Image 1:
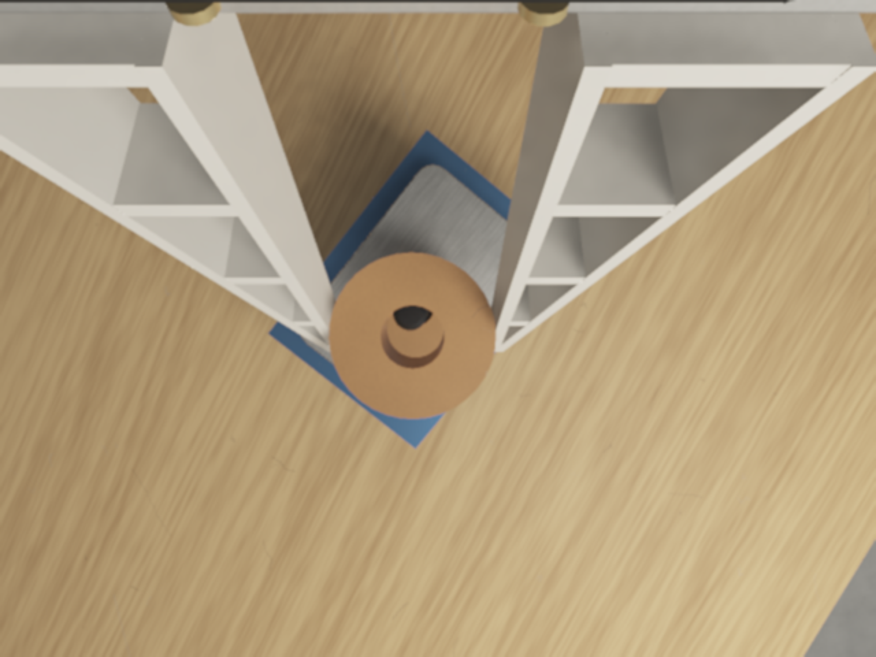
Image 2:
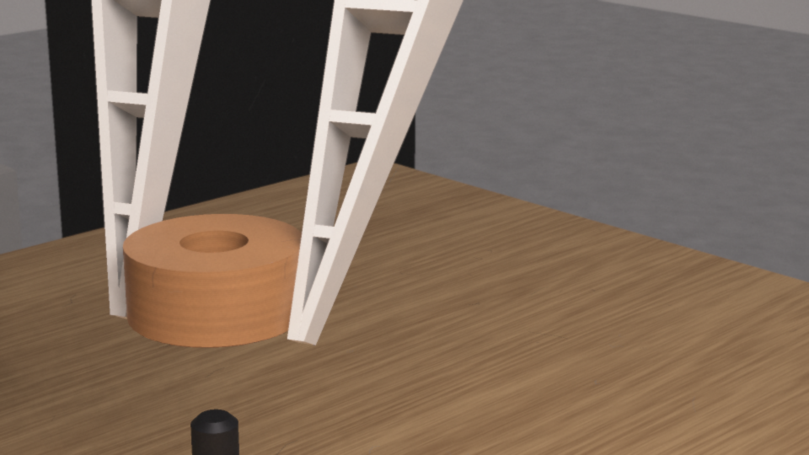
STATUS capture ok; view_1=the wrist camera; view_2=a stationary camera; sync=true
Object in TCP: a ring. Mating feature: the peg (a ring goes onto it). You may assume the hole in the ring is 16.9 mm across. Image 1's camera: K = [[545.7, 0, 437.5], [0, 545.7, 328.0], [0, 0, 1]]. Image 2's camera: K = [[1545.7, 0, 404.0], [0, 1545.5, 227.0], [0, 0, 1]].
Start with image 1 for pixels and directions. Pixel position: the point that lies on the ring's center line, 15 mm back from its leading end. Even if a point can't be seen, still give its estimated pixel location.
(413, 335)

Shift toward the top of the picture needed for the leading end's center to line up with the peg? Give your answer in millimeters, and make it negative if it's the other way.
2.3

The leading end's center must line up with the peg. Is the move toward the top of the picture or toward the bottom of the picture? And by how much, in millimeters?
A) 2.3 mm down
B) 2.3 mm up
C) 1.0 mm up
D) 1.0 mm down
B

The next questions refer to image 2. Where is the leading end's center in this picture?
(217, 313)

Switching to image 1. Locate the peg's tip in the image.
(409, 313)

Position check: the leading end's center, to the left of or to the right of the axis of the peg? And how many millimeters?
right, 3.2 mm

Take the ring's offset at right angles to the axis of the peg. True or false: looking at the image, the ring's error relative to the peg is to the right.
True

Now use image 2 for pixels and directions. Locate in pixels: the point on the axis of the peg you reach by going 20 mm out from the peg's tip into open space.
(211, 344)

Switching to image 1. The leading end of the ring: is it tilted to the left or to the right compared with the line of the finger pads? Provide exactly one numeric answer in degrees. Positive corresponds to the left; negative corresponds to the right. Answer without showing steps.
0

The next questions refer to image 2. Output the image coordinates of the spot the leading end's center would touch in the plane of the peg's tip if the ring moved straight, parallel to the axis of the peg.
(221, 421)

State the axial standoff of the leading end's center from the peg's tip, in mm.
29.6 mm

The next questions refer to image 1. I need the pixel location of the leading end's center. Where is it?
(415, 329)

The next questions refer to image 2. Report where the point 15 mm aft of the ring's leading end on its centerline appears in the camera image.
(214, 257)

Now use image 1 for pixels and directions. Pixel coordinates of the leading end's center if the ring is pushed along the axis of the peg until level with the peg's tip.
(418, 320)

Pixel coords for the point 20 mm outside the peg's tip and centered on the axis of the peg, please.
(406, 318)

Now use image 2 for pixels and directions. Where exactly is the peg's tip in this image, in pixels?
(214, 416)

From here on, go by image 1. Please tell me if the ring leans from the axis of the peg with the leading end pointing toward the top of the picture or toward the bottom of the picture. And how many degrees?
0°

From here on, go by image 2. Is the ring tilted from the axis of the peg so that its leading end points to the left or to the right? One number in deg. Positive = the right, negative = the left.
0

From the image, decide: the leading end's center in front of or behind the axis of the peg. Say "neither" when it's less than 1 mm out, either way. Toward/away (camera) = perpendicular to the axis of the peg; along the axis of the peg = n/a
in front

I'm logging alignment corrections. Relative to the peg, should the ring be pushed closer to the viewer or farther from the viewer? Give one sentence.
It should be pushed farther from the viewer.
